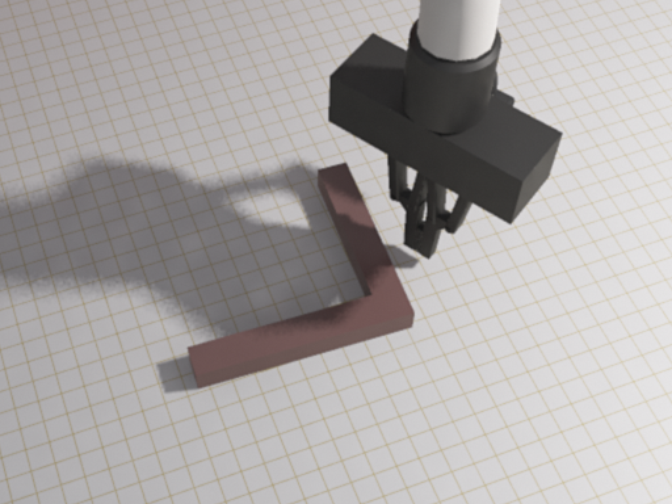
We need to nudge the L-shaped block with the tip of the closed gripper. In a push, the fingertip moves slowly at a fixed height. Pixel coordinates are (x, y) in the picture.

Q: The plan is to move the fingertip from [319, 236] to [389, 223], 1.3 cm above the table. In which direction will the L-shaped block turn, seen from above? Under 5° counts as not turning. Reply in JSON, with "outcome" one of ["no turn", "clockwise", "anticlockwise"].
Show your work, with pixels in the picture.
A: In the picture, it goes mostly right.
The center of mass is at [327, 291].
The push's line passes above the center of mass.
Pushing right, above the center of mass, turns it clockwise.
Answer: {"outcome": "clockwise"}
